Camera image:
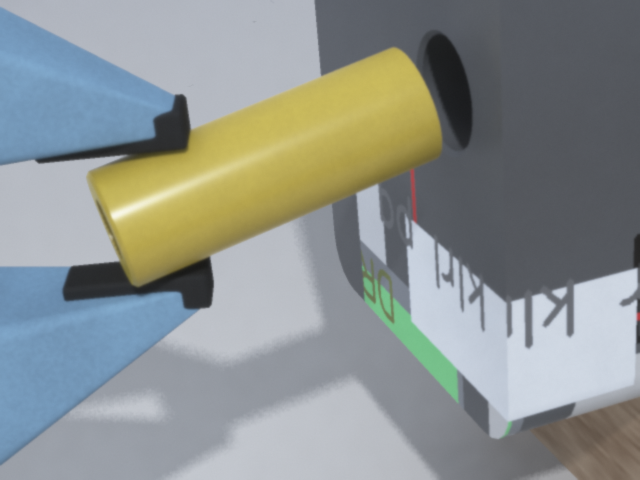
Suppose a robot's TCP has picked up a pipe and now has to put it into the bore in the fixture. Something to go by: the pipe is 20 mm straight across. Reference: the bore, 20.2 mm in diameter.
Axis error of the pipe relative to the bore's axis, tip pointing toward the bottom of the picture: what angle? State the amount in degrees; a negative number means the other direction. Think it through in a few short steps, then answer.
Tip at x=413, y=103
50 mm back along its center line: x=136, y=219
If it were straight, that would be at x=121, y=165
The difference has a component of 56.4 px toward the bottom of the picture
At about 6.35 px/mm, that's 56.4 / 6.35 = 8.9 mm
Its rear end leans asin(8.9 / 50) = 10° that way, so its tip points toward the top of the picture
Answer: -10
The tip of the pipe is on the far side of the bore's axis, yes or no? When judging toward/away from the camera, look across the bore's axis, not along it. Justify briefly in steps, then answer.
Tip at x=413, y=103, bore at x=443, y=94
Gap along the axis ≈ 6.3 mm
Pushed straight in, it lands at x=447, y=96
Its miss has a component of 3.2 px to the near side
Scale that way ≈ 2.37 px/mm
Offset = 3.2 / 2.37 = 1.4 mm
Answer: no
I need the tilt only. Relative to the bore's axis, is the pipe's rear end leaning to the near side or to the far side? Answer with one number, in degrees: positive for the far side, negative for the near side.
4
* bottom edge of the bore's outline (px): x=454, y=152
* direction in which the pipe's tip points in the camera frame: [0.90, -0.39, 0.20]
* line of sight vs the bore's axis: 67°
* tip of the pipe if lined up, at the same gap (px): x=409, y=101
